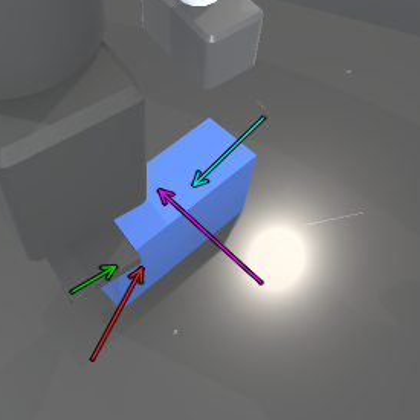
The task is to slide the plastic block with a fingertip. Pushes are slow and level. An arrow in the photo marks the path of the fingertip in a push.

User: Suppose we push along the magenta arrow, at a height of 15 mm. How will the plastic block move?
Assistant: It slides, and turns counterclockwise by about 45° (seen from above).
